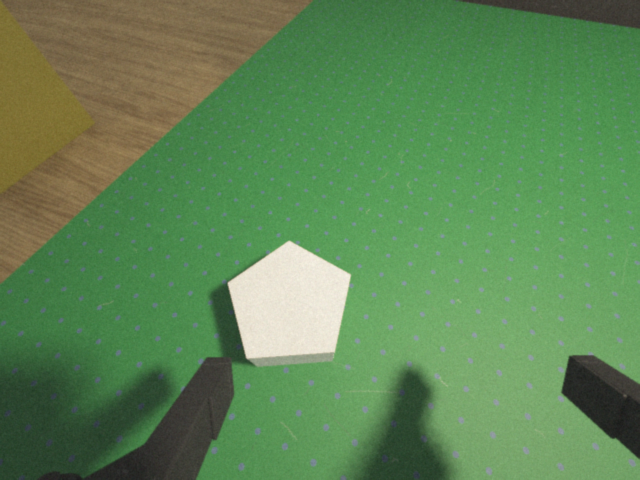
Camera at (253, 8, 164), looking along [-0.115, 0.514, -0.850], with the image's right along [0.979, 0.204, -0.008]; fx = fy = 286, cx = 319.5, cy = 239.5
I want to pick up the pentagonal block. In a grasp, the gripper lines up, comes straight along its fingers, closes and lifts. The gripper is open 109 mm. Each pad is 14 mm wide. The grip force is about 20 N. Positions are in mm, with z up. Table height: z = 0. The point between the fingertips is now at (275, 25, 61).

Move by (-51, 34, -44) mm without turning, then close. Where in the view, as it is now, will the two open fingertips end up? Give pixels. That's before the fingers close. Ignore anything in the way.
(187, 296) and (389, 295)

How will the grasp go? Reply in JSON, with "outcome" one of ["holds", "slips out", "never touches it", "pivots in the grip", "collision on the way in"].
{"outcome": "holds"}

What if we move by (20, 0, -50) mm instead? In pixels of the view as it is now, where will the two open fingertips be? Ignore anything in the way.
(300, 398) and (532, 397)

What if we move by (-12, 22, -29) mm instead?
(242, 325) and (479, 323)
